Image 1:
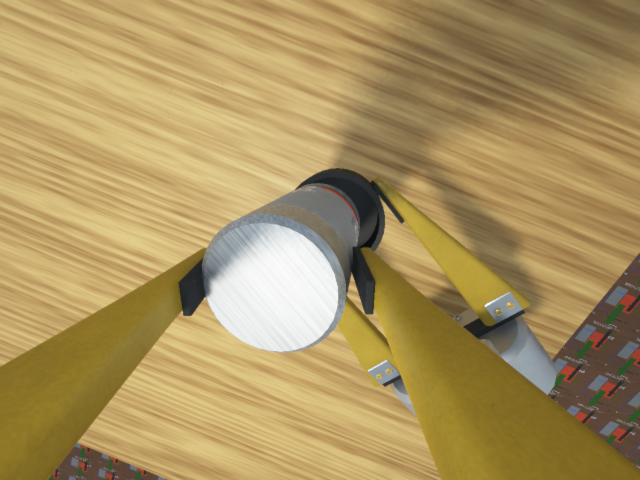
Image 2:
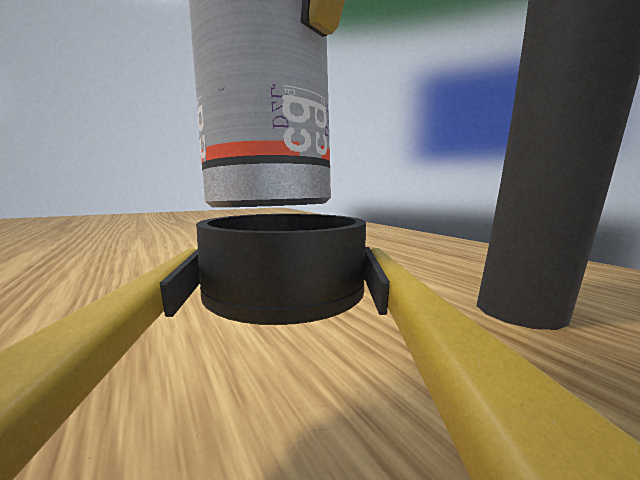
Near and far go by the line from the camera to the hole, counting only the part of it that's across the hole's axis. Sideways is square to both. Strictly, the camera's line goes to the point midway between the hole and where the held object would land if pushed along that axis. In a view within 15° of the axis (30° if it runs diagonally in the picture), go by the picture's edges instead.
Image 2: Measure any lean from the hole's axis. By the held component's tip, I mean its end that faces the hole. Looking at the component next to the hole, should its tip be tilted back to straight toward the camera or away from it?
Its tip should be tilted back away from the camera.
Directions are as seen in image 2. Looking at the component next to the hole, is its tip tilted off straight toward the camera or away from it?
Its tip is tilted off toward the camera.
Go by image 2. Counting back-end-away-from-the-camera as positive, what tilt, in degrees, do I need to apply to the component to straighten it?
-2 degrees
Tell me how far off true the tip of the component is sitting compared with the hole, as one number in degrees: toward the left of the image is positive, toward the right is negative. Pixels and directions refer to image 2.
-2°
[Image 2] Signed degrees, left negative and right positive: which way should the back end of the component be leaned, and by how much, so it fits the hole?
+2°
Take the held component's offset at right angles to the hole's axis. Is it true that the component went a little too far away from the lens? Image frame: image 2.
Yes
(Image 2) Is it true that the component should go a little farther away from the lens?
No
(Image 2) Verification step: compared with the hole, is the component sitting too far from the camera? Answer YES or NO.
YES
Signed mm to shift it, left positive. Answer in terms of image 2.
-5 mm
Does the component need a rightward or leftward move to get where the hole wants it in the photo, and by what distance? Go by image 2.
Rightward, 5 mm
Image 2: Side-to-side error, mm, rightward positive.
-5 mm
